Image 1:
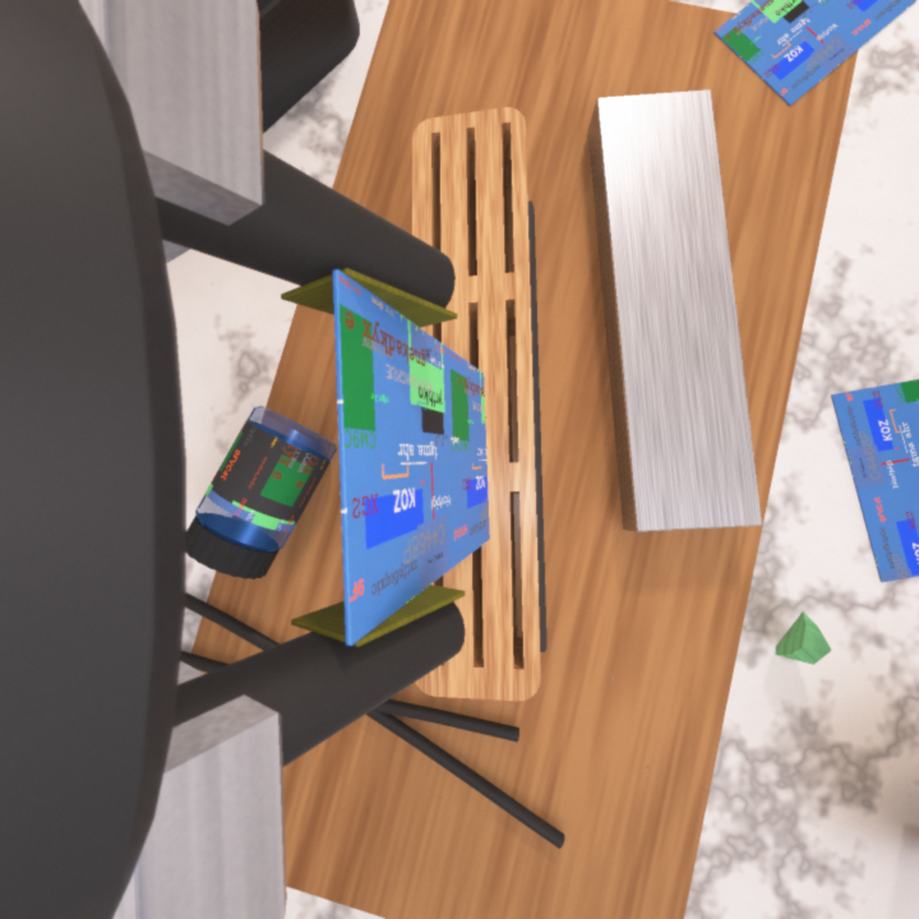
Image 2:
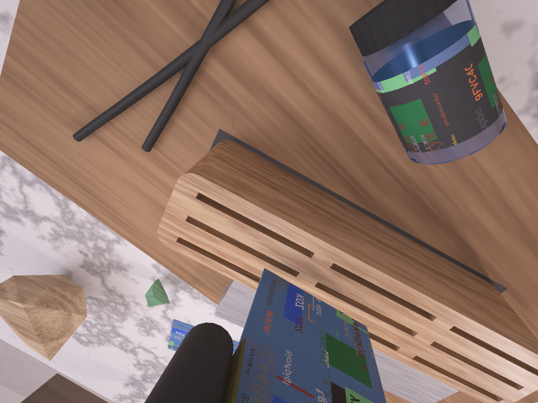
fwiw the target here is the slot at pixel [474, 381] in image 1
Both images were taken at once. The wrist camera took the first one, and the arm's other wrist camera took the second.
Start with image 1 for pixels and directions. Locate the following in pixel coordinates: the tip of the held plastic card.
[485, 456]
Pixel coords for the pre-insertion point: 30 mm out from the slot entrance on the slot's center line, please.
[461, 352]
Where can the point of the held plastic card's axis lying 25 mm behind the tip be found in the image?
[463, 456]
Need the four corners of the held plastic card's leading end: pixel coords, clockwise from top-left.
[481, 377], [484, 377], [489, 534], [487, 534]
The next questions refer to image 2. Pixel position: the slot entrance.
[367, 310]
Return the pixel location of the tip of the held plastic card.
[315, 297]
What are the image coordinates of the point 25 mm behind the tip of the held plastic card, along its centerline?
[315, 336]
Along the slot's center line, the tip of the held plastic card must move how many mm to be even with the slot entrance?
4.2 mm
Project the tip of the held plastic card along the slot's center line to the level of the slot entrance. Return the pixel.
[315, 291]
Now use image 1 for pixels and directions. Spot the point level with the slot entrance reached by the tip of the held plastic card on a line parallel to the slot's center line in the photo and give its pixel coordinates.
[486, 457]
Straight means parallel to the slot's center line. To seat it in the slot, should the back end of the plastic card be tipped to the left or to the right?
right
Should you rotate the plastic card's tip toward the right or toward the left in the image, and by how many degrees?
Toward the left, 8°
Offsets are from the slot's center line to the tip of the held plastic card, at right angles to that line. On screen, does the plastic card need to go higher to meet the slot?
Yes
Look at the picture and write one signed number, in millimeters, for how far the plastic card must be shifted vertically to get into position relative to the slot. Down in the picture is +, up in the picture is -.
-26.2 mm
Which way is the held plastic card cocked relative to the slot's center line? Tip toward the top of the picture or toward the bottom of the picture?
Up
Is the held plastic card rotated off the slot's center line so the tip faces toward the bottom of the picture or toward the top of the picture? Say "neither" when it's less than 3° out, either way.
Up
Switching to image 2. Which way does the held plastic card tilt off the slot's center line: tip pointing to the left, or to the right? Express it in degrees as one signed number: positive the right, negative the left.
-1
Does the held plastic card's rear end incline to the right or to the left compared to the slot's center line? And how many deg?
1° right
